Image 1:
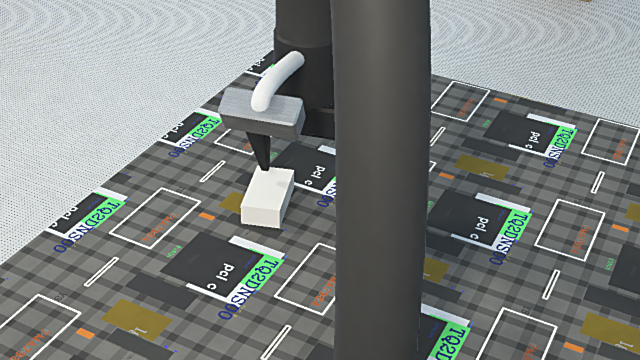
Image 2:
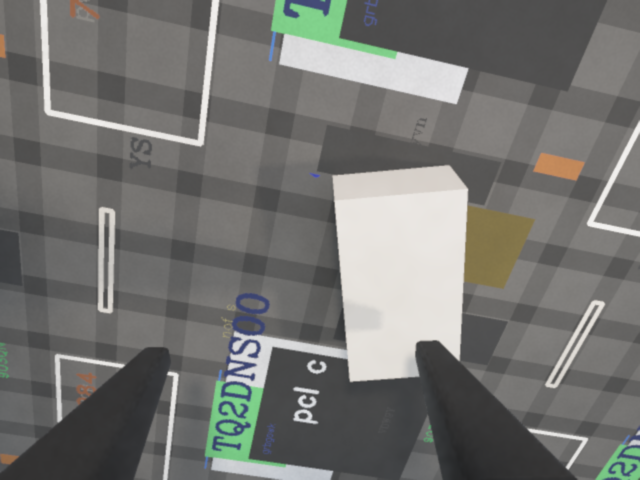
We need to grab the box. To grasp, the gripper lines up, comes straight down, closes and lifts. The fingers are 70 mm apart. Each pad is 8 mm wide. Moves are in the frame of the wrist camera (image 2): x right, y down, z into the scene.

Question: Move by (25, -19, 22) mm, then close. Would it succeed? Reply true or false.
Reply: true

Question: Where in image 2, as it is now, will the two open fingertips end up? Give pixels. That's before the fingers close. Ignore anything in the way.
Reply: (266, 283) and (478, 277)

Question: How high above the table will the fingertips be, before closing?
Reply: 4 mm

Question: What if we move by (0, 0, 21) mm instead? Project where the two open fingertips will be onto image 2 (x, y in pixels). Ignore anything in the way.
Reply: (190, 340) and (402, 334)
